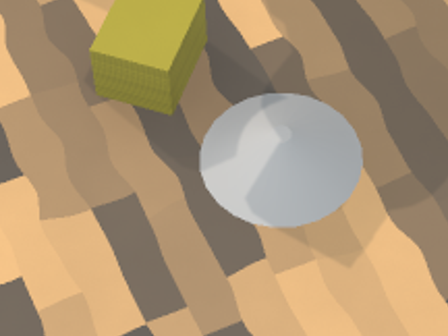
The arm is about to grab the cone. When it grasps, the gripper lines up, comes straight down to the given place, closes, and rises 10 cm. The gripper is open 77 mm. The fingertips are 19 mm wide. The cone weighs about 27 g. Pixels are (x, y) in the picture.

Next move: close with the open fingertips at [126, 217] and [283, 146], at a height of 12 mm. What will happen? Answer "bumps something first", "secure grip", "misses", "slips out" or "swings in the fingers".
bumps something first
